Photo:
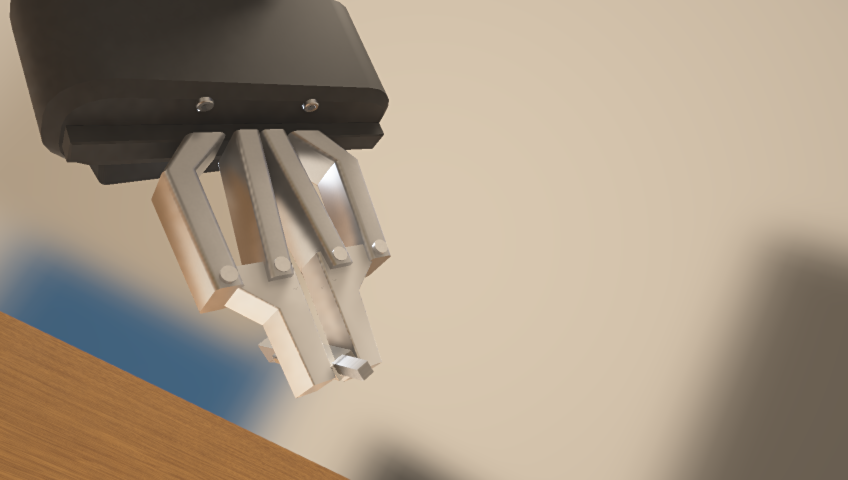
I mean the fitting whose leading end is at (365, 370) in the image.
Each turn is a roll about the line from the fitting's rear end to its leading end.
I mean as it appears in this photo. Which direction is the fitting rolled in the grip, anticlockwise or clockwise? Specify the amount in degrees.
anticlockwise, 24°
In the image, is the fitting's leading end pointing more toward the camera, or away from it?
toward
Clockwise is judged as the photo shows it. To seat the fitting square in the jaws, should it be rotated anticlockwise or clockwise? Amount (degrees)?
clockwise, 24°
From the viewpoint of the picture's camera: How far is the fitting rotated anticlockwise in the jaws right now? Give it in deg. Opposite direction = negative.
24
